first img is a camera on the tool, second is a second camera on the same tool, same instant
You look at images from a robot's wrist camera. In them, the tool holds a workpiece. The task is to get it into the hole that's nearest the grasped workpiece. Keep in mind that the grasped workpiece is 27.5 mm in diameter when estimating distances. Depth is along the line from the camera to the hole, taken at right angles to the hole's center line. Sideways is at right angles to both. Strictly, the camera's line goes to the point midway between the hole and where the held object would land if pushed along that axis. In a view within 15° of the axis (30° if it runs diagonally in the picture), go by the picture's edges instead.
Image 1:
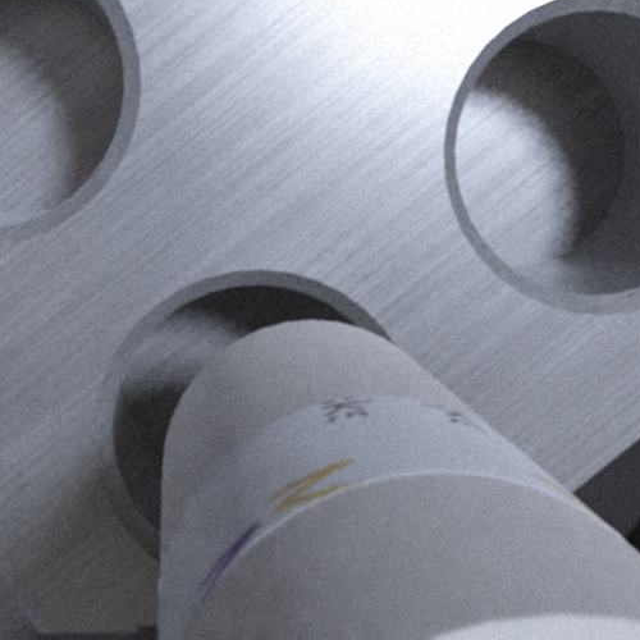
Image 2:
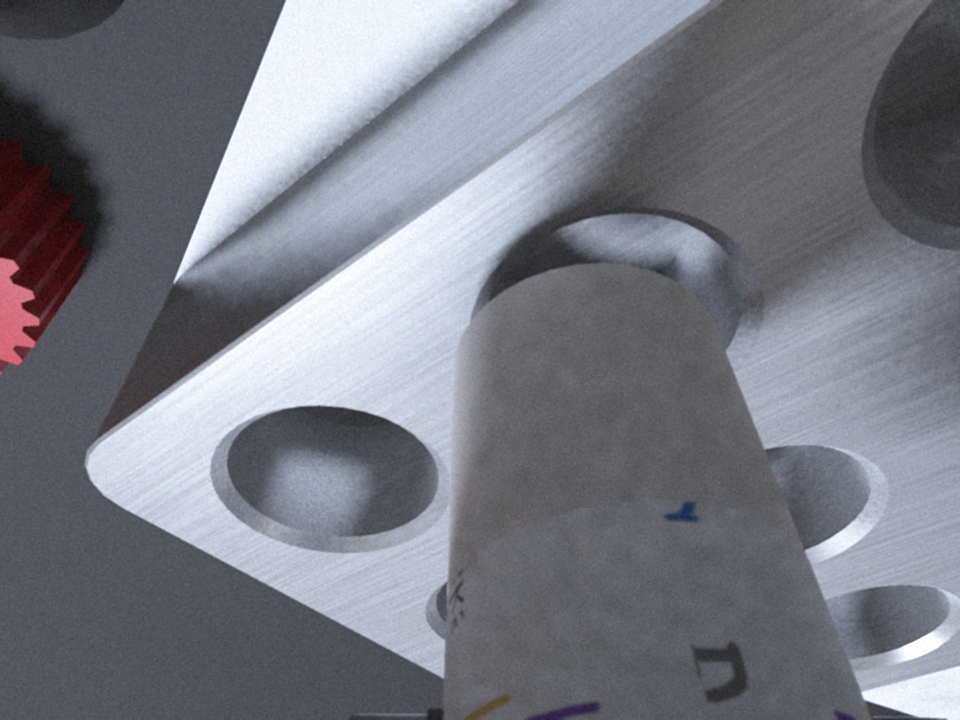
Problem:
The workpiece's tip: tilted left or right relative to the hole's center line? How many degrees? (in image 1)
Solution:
0 deg
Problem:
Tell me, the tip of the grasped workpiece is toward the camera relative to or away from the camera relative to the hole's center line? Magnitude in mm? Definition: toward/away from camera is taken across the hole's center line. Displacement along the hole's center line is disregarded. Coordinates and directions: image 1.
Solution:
Away, 2.5 mm
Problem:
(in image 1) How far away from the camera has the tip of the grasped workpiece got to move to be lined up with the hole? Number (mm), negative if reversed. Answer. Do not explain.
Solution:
-2.5
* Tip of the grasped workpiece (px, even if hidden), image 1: (309, 463)
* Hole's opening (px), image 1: (257, 432)
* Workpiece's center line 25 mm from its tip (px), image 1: (366, 592)
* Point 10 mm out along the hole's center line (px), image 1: (268, 466)
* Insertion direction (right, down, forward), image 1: [-0.04, -0.03, 1.00]
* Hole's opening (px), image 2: (614, 335)
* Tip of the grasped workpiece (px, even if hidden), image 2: (583, 365)
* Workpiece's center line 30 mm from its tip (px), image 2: (631, 641)
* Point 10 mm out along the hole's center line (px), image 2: (628, 398)
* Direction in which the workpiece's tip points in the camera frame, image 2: [-0.01, -0.68, 0.74]
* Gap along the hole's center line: 6.2 mm
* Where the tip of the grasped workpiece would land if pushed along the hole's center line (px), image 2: (577, 327)
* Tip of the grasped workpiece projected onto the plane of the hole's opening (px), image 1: (300, 442)
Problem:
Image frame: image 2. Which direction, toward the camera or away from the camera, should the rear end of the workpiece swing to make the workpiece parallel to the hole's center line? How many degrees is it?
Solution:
0 deg
